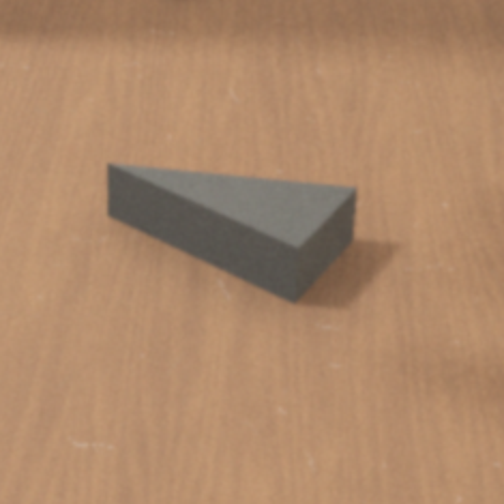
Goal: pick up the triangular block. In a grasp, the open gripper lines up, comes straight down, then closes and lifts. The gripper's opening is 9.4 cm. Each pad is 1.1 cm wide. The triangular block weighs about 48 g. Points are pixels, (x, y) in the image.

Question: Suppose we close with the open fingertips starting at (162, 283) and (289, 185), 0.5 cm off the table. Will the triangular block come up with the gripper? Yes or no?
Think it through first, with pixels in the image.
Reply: Way in: clear.
The fingers overlap it by 1.6 cm from their tips.
Width at the pads: 3.4 cm
Once gripped, the pads press on it about 15° from head-on.
Weight: about 48 g
Center of mass: (251, 225), 0.9 cm horizontally from the middle of where it's gripped
The pads can hold that.
Answer: Yes
